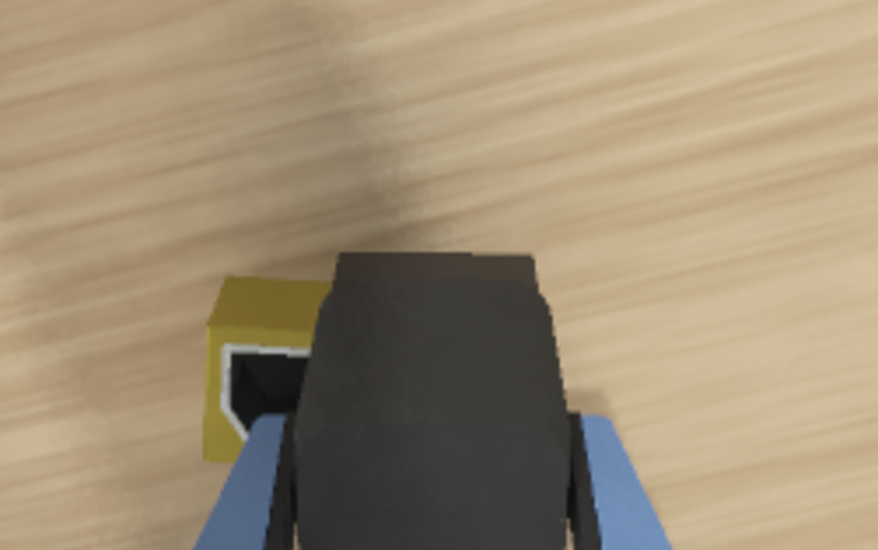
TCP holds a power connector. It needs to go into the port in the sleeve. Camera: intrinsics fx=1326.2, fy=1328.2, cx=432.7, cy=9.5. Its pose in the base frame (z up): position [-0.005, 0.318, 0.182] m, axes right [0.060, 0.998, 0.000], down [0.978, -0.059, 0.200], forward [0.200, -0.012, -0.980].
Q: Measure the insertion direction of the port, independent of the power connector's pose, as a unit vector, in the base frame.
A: [0.00, 0.00, -1.00]

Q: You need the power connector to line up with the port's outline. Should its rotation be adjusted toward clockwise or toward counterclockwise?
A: It should be adjusted toward clockwise.

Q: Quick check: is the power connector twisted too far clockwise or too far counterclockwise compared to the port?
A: counterclockwise

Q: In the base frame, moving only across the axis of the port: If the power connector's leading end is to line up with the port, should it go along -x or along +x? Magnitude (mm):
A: 18.1 mm +x

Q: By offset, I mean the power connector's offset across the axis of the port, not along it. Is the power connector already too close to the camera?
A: Yes

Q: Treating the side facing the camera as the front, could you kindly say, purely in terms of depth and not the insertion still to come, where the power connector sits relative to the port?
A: In front of it

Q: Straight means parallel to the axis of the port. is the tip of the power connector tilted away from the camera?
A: no

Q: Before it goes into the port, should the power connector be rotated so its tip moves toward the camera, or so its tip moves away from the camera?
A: It should be rotated so its tip moves away from the camera.

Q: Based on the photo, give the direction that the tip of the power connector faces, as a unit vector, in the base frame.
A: [-0.03, 0.01, -1.00]

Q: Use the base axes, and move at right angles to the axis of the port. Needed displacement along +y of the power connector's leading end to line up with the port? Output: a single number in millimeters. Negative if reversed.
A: -16.8

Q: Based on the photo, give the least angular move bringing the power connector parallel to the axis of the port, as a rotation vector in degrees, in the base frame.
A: [-1, -2, 0]
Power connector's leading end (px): (435, 299)
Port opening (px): (319, 402)
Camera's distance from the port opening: 18.7 cm
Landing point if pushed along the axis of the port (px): (435, 268)
